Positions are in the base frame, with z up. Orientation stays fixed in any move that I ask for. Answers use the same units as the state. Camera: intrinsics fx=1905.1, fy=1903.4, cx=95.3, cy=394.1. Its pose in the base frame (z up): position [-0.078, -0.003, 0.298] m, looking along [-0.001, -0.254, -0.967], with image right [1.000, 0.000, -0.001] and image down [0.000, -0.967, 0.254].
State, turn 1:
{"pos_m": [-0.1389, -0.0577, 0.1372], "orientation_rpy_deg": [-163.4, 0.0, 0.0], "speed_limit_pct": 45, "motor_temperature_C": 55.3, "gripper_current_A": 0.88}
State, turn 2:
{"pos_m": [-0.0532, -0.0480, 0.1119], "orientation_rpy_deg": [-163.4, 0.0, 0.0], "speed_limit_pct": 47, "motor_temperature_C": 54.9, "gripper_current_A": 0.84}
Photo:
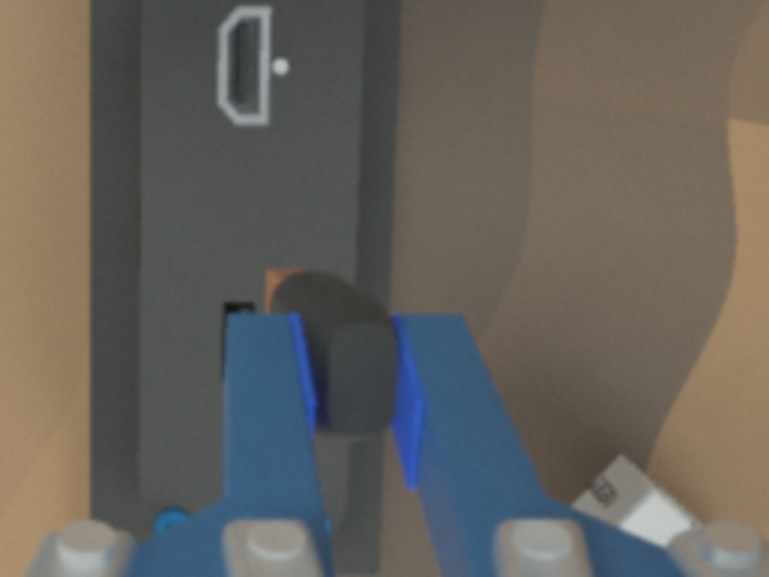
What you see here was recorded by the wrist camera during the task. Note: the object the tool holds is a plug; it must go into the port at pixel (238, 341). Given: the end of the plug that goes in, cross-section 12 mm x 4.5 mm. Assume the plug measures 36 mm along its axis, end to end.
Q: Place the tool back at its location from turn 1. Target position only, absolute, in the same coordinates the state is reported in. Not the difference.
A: [-0.1389, -0.0577, 0.1372]
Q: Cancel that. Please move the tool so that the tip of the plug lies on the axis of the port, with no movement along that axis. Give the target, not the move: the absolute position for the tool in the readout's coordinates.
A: [-0.0532, -0.0665, 0.1119]
